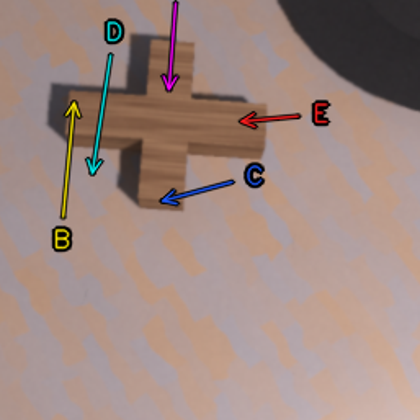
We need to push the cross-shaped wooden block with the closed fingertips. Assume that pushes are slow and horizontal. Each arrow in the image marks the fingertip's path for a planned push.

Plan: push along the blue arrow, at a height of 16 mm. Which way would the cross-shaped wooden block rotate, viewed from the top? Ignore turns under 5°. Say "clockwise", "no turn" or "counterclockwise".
clockwise
